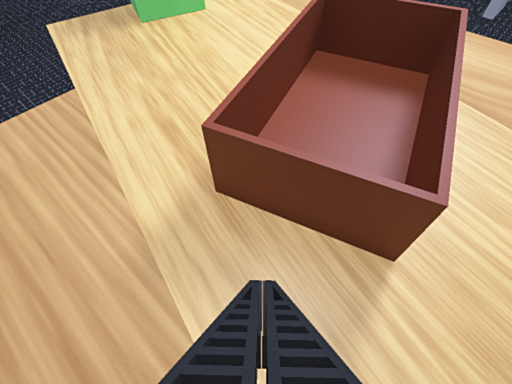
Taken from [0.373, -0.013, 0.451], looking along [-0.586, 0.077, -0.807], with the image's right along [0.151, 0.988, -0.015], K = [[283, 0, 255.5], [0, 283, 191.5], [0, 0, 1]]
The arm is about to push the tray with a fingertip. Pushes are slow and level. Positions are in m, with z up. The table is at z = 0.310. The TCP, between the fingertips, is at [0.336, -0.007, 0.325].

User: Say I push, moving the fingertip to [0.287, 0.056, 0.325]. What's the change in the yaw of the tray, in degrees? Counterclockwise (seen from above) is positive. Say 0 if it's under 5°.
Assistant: 9
